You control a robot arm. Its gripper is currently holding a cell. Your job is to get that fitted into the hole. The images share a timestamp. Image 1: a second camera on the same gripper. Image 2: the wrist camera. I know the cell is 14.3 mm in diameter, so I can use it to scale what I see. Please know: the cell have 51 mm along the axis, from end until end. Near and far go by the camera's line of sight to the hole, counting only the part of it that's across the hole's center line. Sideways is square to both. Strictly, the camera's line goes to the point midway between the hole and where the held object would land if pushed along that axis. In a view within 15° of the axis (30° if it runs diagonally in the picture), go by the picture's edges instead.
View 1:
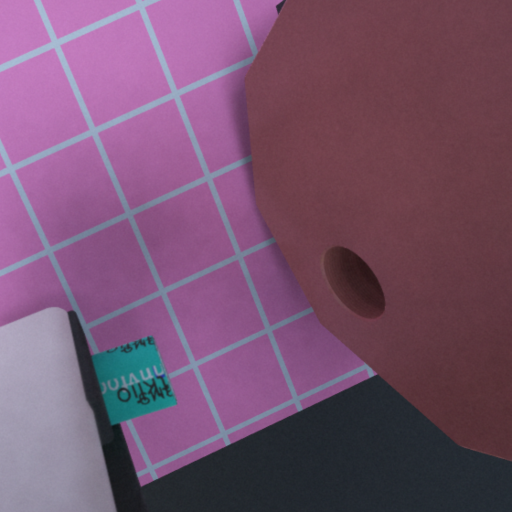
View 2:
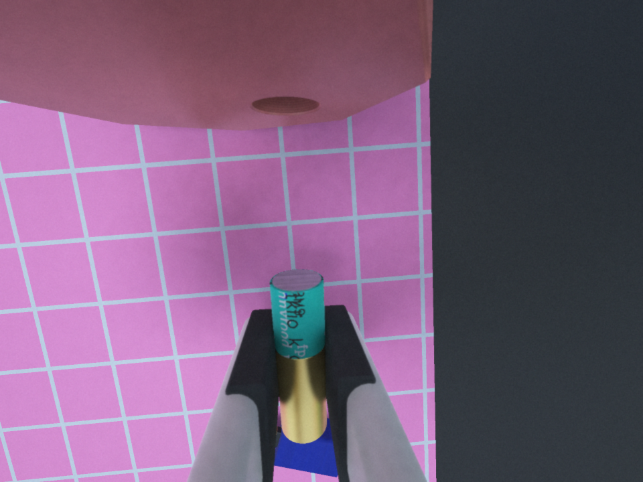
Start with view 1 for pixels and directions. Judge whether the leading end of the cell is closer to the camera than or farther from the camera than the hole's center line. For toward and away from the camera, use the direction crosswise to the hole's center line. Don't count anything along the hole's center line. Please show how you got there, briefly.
View 1: leading end at [165, 368], hole at [349, 283]
View 2: leading end at [296, 279], hole at [286, 107]
Let g be the gap along the axis, d the offset away from view 1's camera, and s the offset downward in view 1
s ≈ 1.8 mm
In view 1 it looks 36.9 mm out along the axis: 0.86 g + 0.5 d = 36.9
In view 2 it looks 1.0 mm across the axis (right is positive): 0.53 d + 0.85 s = 1.0
Solving: g = 43.5 mm, d = -1.0 mm
Final answer: Closer
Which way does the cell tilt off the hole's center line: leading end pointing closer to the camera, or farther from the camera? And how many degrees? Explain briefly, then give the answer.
If it were straight, the cell would be seen about 83° from end-on
It's seen about 91° from end-on
Its tail end leans 91 - 83 = 8° farther from the camera, so its leading end points closer to the camera
Final answer: Closer, 8°
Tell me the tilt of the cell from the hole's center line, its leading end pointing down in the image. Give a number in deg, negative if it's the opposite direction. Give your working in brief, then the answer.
Leading end at [165, 368]
10 mm back along its center line: [119, 383]
If it were straight, that would be at [120, 386]
The difference has a component of 3.6 px up in the image
At about 5.16 px/mm, that's 3.6 / 5.16 = 0.7 mm
Its tail end leans asin(0.7 / 10) = 4° that way, so its leading end points down in the image
Final answer: 4
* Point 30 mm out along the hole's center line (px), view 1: [220, 336]
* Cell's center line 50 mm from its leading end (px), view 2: [304, 422]
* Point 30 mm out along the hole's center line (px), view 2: [291, 228]
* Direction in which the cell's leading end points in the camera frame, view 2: [-0.02, -0.95, -0.31]
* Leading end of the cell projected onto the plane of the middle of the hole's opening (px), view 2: [289, 105]
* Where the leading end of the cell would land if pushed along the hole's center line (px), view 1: [357, 289]
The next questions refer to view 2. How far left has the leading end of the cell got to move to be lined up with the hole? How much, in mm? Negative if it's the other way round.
1.0
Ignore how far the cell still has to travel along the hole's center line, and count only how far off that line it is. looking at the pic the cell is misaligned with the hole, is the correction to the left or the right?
to the left
